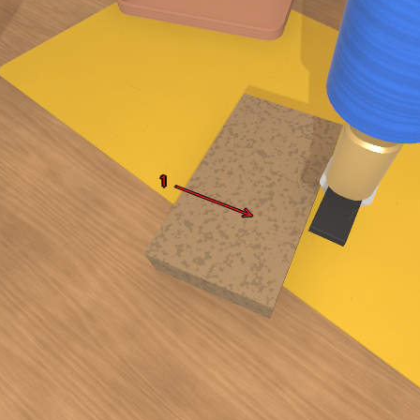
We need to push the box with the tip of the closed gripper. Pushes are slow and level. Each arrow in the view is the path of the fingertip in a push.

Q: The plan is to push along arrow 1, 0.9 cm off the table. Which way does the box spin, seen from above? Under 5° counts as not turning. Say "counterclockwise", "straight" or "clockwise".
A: counterclockwise
